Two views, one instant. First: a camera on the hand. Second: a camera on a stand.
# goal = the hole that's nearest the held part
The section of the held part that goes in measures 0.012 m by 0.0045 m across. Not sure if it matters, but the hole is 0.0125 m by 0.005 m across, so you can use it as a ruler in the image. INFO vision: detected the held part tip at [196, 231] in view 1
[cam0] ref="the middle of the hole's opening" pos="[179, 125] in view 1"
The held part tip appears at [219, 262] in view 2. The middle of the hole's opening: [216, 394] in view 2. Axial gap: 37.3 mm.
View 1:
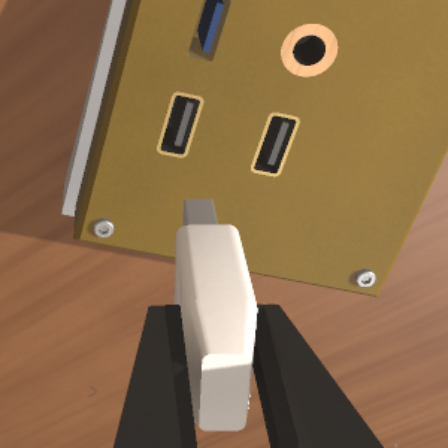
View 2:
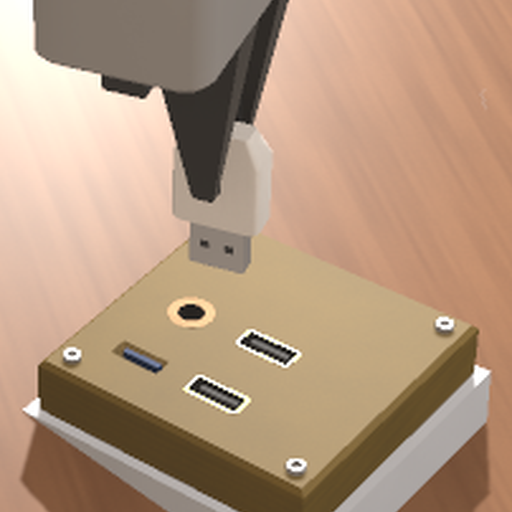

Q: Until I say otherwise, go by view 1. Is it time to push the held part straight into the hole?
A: No. Twist the held part 14 deg clockwise, as seen from its tail end. Then guide it straight in.
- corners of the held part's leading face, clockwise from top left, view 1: [183, 198], [212, 198], [209, 262], [181, 262]
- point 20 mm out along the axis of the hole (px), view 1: [188, 176]
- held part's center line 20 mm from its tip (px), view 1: [210, 313]
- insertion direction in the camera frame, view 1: [0.00, -0.47, 0.88]
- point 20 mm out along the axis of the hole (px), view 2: [218, 324]
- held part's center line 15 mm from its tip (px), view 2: [221, 205]
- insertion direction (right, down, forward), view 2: [0.11, 0.80, 0.59]
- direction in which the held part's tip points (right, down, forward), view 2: [0.11, 0.80, 0.59]
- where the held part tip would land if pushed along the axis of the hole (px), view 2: [216, 395]
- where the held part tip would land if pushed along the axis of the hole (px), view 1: [178, 125]
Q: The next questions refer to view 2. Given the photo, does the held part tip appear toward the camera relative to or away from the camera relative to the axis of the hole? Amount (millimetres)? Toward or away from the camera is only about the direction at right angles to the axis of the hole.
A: toward, 0.2 mm
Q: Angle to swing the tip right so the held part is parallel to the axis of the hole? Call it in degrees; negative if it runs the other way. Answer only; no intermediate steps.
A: 0
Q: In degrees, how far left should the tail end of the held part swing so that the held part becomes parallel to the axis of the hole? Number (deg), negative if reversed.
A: 0
